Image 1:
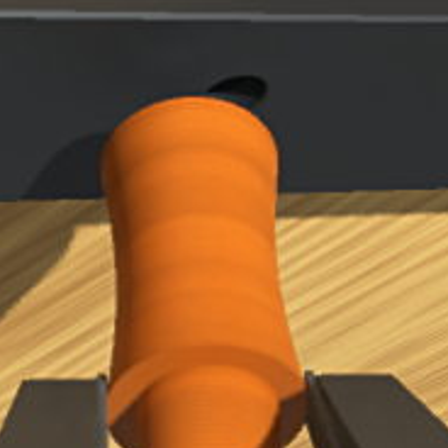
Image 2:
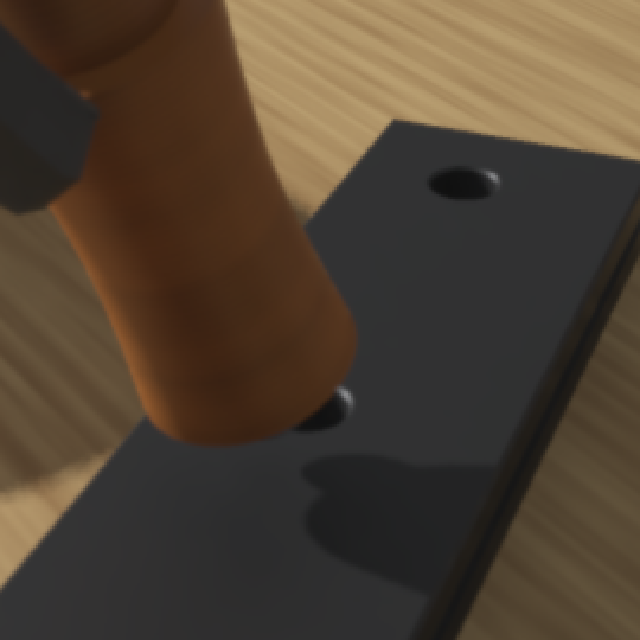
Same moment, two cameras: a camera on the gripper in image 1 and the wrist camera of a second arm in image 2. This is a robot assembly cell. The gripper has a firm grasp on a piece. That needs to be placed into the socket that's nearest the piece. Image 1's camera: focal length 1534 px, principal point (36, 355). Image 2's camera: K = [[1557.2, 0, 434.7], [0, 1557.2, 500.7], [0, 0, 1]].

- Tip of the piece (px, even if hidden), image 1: (185, 127)
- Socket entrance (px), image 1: (233, 99)
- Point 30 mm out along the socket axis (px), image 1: (321, 361)
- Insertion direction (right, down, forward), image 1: [-0.21, -0.87, 0.45]
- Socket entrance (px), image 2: (307, 405)
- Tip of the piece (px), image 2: (272, 410)
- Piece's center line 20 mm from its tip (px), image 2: (178, 213)
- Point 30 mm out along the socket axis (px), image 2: (293, 47)
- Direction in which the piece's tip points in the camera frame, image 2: [0.23, 0.61, 0.76]
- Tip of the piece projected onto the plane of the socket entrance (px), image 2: (274, 448)
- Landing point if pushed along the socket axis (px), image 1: (176, 98)
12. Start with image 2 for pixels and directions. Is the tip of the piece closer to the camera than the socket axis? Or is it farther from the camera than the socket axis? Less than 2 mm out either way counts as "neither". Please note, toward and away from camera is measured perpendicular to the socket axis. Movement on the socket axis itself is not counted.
Closer
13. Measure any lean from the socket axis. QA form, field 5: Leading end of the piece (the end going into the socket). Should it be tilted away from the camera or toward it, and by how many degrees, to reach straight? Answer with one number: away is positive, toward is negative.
-10°
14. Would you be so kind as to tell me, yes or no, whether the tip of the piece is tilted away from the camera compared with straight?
Yes
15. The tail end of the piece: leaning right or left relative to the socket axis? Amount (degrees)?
16 degrees left
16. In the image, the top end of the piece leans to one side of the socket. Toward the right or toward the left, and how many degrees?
Toward the left, 16°
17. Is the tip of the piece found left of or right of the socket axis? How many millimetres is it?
2.8 mm left
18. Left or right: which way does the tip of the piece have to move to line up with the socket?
Right
